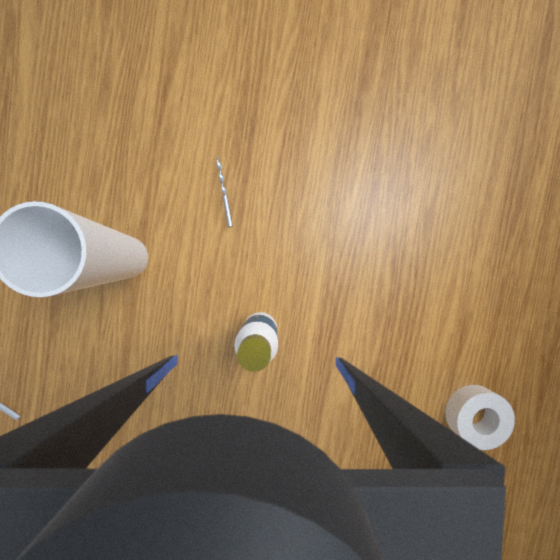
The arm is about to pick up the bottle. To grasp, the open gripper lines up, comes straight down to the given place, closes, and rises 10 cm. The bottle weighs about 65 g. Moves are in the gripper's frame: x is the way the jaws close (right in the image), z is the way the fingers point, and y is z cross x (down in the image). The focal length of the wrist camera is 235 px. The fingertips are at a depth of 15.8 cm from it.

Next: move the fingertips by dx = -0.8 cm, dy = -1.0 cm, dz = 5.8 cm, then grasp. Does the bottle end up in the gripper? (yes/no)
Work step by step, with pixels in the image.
Open fingertips: [195, 324] and [311, 326]
Their height above the table: 6.0 cm
Way in: clear.
The fingers overlap it by 0.6 cm from their tips.
They only catch its edge, so the first finger pushes it aside.
Answer: no
